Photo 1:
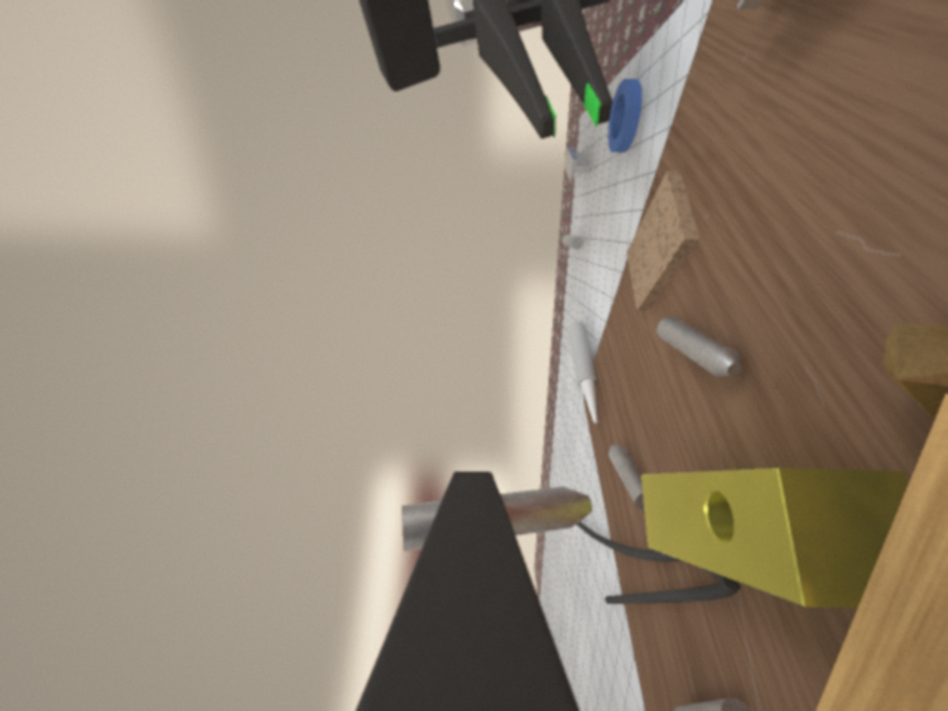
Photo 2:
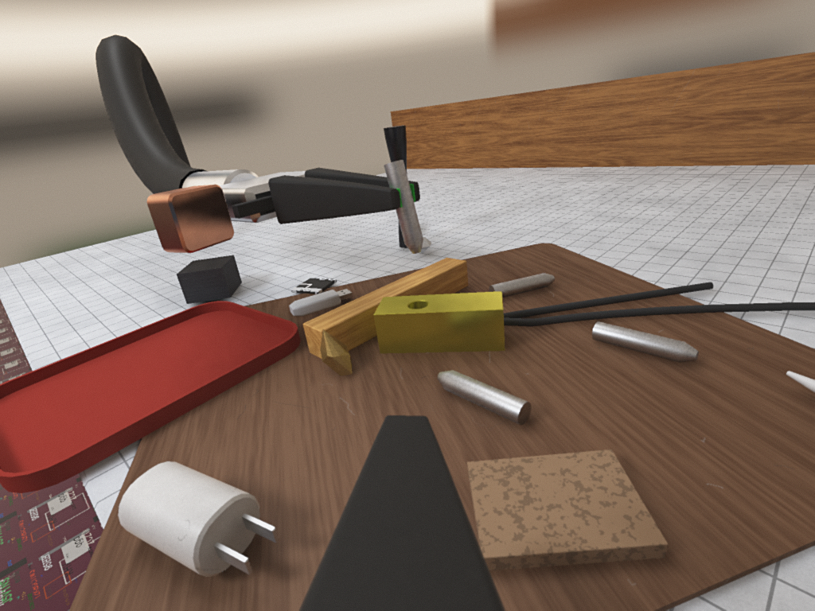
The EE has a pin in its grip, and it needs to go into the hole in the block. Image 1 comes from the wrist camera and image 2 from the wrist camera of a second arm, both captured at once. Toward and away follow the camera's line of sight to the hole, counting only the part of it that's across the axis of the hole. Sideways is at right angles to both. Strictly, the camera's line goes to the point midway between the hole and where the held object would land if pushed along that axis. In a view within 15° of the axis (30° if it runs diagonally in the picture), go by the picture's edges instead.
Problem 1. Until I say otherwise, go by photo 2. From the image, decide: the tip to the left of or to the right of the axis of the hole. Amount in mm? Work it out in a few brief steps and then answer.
Tip at (416, 252), hole at (418, 304)
Gap along the axis ≈ 35.8 mm
Pushed straight in, it lands at (423, 305)
Its miss has a component of 4.9 px to the right
Scale that way ≈ 1.54 px/mm
Offset = 4.9 / 1.54 = 3.2 mm
Final answer: 3.2 mm right
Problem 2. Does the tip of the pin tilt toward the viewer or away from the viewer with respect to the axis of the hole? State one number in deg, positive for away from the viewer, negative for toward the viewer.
-9
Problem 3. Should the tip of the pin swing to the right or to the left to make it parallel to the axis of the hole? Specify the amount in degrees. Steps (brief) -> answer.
Tip at (416, 252)
50 mm back along its center line: (395, 170)
If it were straight, that would be at (407, 168)
The difference has a component of 11.9 px to the left
At about 1.74 px/mm, that's 11.9 / 1.74 = 6.8 mm
Its tail end leans asin(6.8 / 50) = 8° that way, so its tip points to the right
Final answer: 8° left
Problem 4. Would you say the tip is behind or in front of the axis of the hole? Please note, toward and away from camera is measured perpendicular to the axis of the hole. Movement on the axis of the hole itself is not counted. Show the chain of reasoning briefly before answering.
Photo 2: tip at (416, 252), hole at (418, 304)
Photo 1: tip at (588, 504), hole at (718, 516)
Let g be the gap along the axis, d the offset away from photo 2's camera, and s the offset to the right in photo 2
s ≈ 3.2 mm
In photo 2 it looks 31.5 mm out along the axis: 0.92 g + 0.4 d = 31.5
In photo 1 it looks -2.6 mm across the axis (down is positive): 0.99 d + 0.12 s = -2.6
Solving: g = 35.5 mm, d = -3.0 mm
Final answer: In front
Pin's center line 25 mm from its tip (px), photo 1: (506, 514)
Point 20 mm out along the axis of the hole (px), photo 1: (647, 514)
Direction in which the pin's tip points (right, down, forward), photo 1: [0.98, -0.05, 0.18]
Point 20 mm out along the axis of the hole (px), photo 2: (414, 275)
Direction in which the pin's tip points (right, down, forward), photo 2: [0.26, 0.93, 0.25]
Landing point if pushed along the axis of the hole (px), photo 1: (710, 506)
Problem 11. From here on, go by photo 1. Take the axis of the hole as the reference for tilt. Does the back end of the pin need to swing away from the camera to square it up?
Yes
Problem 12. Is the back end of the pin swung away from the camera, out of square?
No
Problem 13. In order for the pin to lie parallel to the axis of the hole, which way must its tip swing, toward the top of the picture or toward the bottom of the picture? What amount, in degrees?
8° down
